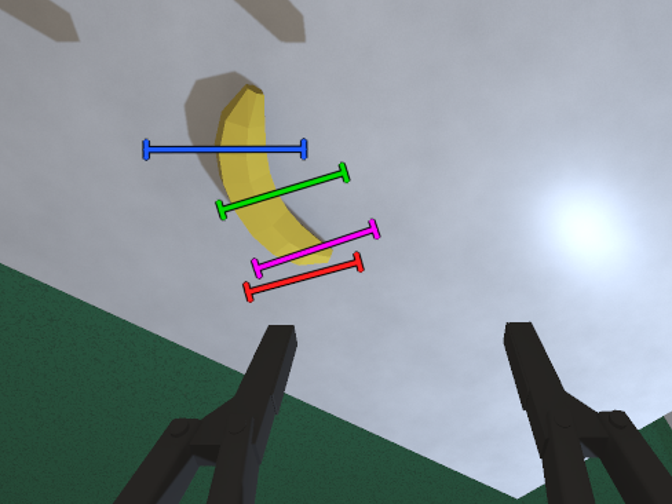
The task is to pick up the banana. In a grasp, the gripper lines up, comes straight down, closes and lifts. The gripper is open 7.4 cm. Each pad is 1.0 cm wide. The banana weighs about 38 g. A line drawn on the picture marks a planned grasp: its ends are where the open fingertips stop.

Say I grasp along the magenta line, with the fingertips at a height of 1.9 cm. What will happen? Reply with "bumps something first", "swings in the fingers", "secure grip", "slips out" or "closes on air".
slips out
